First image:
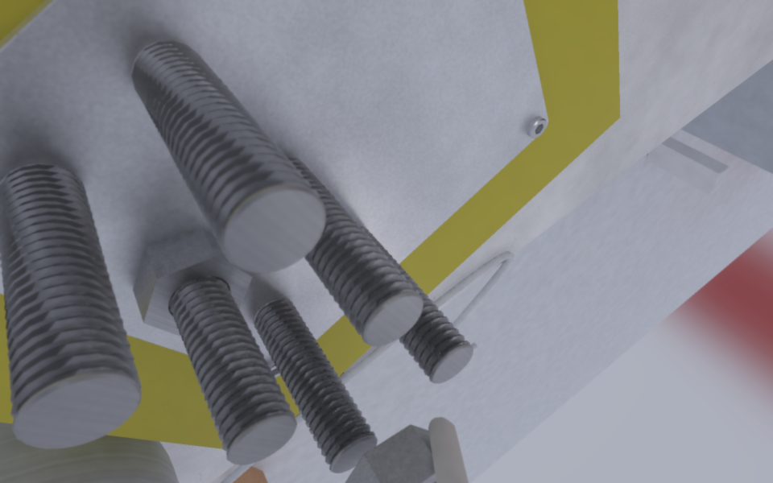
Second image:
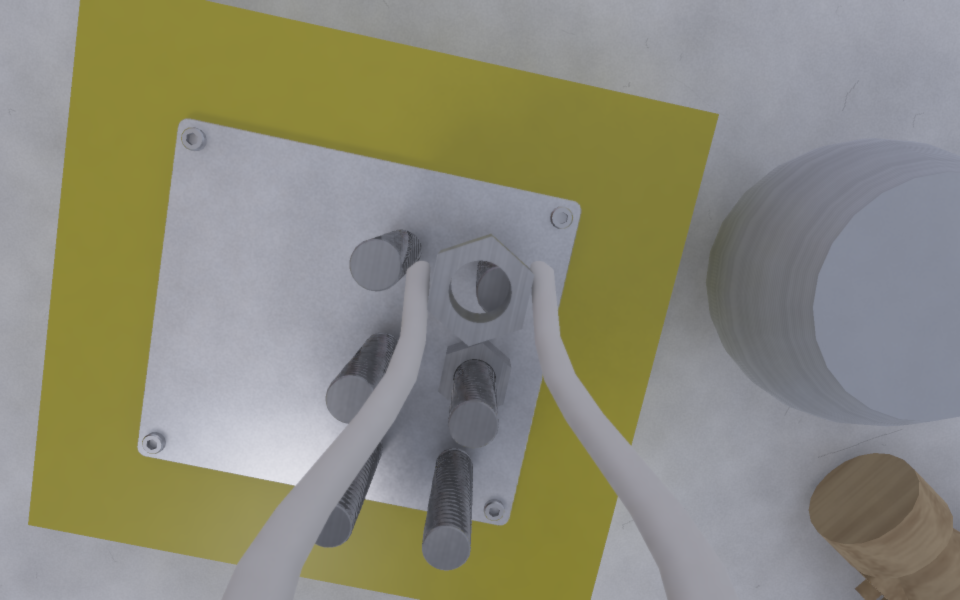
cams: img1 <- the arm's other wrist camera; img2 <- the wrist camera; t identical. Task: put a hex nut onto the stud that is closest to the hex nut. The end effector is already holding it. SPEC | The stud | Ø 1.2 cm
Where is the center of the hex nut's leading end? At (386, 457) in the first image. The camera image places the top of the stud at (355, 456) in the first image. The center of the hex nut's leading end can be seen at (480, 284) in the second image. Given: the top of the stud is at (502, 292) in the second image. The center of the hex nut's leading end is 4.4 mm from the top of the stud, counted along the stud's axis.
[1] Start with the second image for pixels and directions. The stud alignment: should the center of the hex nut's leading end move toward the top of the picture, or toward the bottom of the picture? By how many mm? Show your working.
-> Leading end at (480, 284), stud at (502, 292)
Gap along the axis ≈ 4.4 mm
Pushed straight on, it lands at (480, 282)
Its miss has a component of 10.1 px toward the top of the picture
Scale that way ≈ 4.5 px/mm
Offset = 10.1 / 4.5 = 2.2 mm
Answer: 2.2 mm down
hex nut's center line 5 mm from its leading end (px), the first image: (400, 479)
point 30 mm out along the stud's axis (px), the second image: (509, 318)
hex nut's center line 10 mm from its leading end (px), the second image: (480, 291)
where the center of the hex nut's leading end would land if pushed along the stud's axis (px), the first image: (375, 440)
